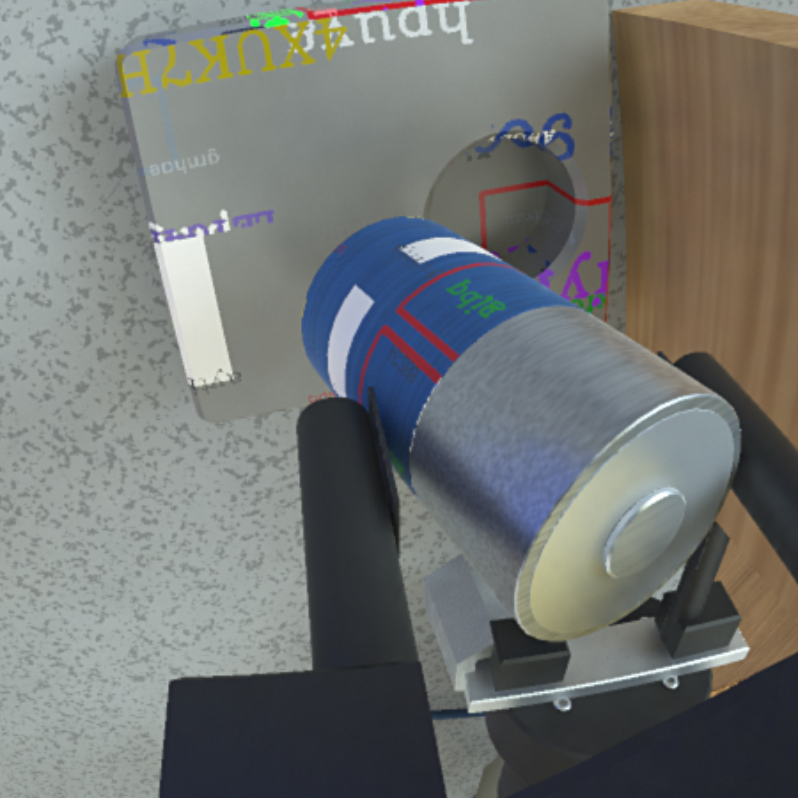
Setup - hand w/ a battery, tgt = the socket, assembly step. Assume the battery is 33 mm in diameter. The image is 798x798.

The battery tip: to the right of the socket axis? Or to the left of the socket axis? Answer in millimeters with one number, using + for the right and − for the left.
-30
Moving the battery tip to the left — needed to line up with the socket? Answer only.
no
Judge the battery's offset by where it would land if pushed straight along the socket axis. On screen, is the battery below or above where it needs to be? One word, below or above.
below
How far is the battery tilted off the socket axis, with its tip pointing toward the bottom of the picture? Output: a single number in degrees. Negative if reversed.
2
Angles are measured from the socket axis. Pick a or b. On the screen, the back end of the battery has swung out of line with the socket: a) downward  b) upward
b
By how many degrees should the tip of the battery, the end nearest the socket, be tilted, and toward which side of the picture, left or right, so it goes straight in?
12° to the right
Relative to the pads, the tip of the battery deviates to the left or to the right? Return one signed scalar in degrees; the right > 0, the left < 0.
-18
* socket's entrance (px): (508,220)
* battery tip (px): (392,309)
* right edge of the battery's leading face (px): (473,296)
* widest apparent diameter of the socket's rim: 162 px
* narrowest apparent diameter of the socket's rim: 139 px
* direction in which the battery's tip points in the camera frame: [-0.34, -0.36, 0.87]
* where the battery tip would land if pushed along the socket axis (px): (362,258)
